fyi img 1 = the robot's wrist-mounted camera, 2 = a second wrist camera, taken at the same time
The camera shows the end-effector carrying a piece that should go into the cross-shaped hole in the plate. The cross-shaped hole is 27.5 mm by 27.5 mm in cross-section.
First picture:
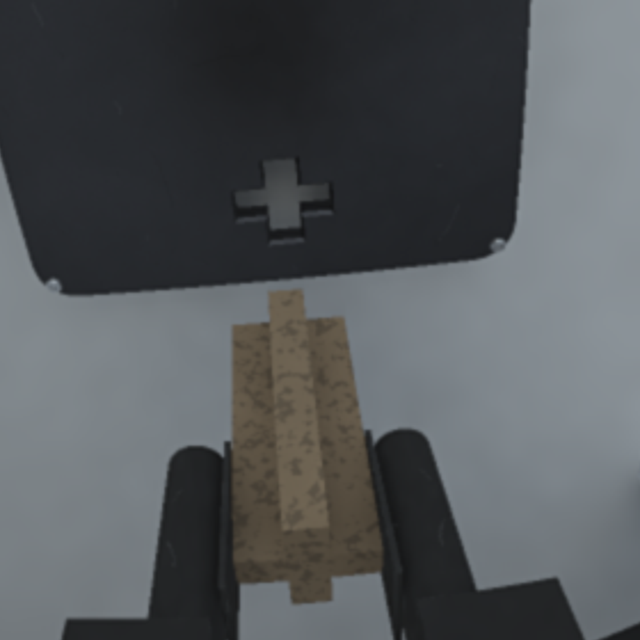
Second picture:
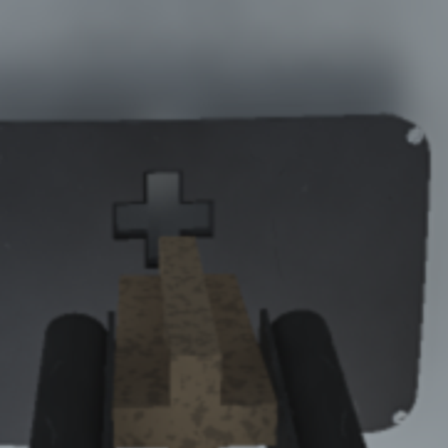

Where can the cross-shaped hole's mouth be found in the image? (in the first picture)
(283, 202)
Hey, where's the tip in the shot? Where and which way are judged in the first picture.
(288, 333)
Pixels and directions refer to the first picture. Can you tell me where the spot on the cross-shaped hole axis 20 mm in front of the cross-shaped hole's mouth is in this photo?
(286, 242)
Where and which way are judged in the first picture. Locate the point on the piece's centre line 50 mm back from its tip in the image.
(303, 506)
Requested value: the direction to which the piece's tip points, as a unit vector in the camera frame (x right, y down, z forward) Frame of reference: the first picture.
[-0.07, -0.49, 0.87]
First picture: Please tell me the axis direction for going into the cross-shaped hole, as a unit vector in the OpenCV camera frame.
[-0.07, -0.49, 0.87]
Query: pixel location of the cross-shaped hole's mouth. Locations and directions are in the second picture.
(163, 220)
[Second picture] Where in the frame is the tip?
(177, 290)
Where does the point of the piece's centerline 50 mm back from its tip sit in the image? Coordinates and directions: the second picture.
(190, 388)
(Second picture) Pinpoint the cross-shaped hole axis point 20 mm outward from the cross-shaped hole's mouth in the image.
(165, 240)
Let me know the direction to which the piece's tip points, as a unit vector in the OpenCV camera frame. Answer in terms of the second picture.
[-0.06, -0.04, 1.00]
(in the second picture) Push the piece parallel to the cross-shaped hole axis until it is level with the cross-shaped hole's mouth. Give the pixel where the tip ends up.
(168, 221)
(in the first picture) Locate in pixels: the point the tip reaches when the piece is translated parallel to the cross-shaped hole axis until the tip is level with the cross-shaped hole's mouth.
(278, 201)
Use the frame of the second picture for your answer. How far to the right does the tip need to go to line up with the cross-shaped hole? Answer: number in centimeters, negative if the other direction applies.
-0.1
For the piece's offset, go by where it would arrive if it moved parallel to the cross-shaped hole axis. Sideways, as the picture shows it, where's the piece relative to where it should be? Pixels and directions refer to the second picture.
Too far right
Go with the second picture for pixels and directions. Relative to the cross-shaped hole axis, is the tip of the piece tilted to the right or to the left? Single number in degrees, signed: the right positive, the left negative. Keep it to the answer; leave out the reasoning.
0
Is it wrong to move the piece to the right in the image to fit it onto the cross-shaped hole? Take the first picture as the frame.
No
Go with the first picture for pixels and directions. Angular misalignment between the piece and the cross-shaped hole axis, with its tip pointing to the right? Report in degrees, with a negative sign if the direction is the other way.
0
